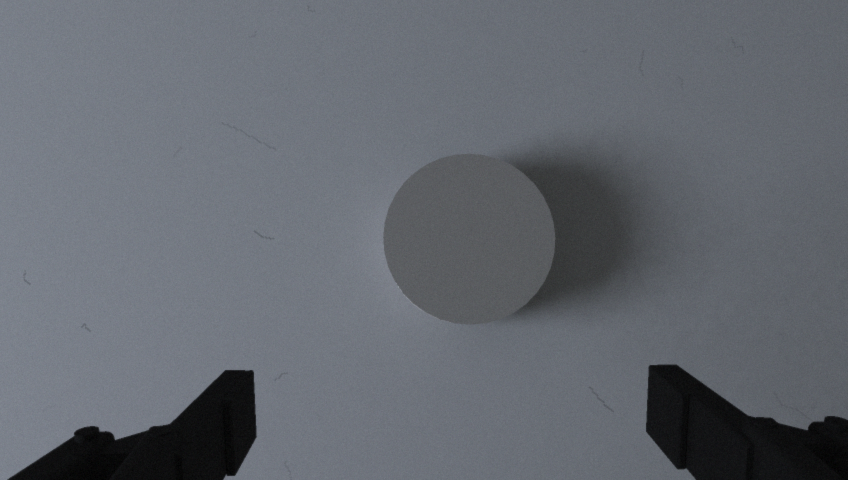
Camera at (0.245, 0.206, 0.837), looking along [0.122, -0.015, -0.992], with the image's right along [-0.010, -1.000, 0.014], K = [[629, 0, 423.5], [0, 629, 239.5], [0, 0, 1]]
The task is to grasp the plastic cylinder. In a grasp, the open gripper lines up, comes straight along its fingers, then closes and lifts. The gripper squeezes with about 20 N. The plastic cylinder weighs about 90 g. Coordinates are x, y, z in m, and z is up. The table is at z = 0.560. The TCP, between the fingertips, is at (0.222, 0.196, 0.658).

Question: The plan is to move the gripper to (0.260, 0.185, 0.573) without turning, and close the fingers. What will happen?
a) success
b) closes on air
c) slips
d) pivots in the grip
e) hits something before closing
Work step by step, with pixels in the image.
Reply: Open fingertips: (336, 282) and (595, 280)
Their height above the table: 0.013 m
Way in: clear.
The fingers overlap it by 0.016 m from their tips.
Width at the pads: 0.066 m
Once gripped, the pads press on it about 15° from head-on.
Weight: about 90 g
Center of mass: (466, 241)
The pads can hold that.
Answer: a

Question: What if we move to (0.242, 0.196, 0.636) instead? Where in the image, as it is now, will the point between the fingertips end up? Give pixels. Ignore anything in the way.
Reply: (447, 327)

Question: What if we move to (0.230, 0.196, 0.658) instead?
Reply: (451, 370)
